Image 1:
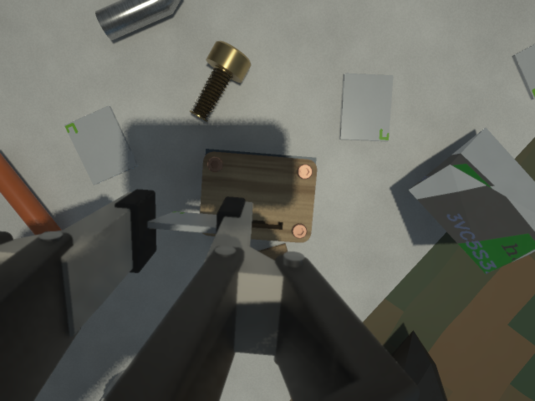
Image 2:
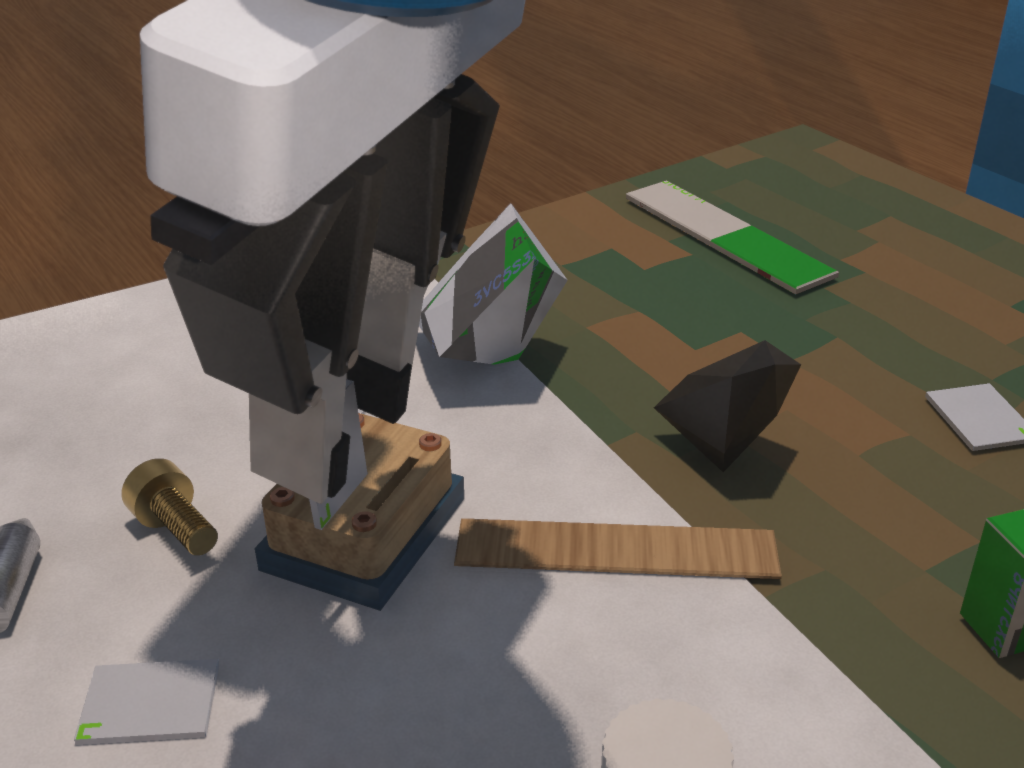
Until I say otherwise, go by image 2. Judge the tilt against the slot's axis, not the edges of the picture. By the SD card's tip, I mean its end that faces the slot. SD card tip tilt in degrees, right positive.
2

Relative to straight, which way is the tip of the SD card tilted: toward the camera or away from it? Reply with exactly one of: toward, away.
away

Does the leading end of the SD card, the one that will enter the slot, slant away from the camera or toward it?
away

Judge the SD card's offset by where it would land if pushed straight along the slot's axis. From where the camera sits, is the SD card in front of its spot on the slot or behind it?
in front

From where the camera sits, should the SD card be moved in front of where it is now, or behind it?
behind

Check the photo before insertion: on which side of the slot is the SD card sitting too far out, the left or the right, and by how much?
The left, 14.5 mm
